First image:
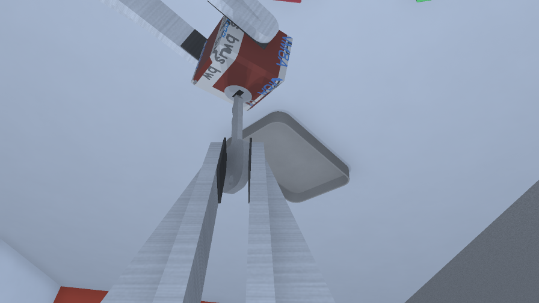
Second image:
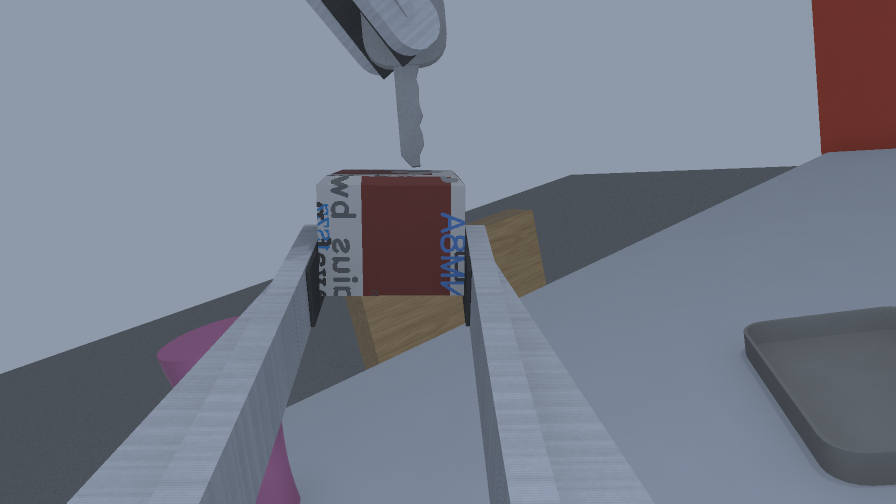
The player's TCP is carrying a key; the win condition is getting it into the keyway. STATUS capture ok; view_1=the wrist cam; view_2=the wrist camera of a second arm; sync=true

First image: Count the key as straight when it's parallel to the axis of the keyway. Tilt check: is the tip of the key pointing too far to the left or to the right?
left
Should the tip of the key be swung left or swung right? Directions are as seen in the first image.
It should be swung right.
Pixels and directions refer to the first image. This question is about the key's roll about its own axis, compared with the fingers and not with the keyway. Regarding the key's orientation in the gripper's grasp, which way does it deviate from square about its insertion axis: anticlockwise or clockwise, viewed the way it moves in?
Clockwise
